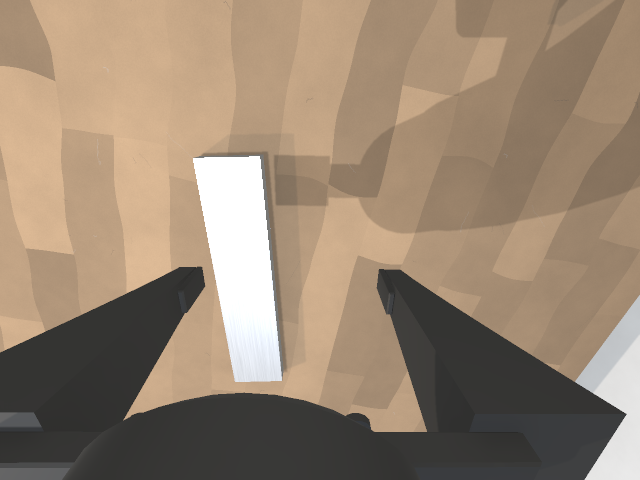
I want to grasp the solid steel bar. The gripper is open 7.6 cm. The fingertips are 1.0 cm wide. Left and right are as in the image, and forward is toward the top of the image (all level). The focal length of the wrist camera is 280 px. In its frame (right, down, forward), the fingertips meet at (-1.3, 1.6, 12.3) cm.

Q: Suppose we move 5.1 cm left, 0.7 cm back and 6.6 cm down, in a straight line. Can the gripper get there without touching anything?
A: Yes
